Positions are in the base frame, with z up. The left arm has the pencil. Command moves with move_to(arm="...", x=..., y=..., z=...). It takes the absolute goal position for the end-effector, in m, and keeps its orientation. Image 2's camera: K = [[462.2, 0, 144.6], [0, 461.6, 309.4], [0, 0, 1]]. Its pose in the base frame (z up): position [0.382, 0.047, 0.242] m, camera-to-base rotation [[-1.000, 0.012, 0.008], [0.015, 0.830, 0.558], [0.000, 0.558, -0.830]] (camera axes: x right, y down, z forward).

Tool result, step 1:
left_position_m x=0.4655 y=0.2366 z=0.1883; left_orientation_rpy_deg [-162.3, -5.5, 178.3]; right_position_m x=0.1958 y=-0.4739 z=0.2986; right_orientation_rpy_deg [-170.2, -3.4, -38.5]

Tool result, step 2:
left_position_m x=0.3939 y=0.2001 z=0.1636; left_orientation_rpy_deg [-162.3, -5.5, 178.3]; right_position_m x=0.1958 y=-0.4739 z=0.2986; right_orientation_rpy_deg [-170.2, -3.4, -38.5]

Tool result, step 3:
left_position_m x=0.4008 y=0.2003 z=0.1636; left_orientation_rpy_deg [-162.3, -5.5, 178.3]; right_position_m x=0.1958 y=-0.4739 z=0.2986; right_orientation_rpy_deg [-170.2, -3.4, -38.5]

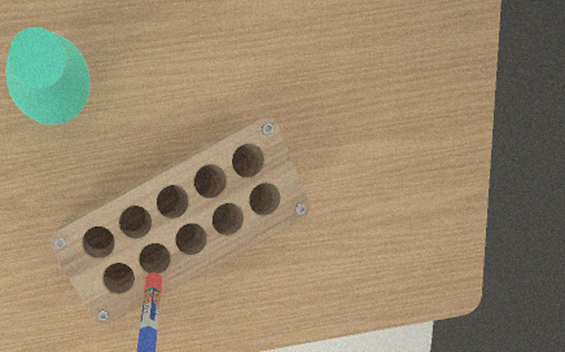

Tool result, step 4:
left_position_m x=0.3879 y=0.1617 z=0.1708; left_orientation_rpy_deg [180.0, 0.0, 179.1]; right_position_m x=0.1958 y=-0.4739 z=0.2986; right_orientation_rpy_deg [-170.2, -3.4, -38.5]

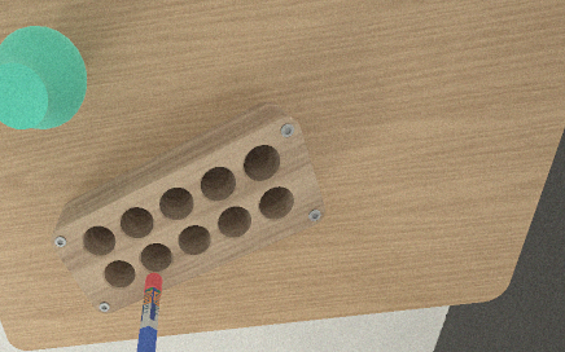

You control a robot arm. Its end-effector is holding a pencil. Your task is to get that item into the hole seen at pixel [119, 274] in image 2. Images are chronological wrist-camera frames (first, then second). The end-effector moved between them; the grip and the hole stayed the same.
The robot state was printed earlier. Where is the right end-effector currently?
x=0.1958 y=-0.4739 z=0.2986
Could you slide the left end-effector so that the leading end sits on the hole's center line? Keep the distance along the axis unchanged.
move_to(arm="left", x=0.4052, y=0.1616, z=0.1708)
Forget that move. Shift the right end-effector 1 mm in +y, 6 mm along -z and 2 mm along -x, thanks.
move_to(arm="right", x=0.1938, y=-0.4729, z=0.2926)
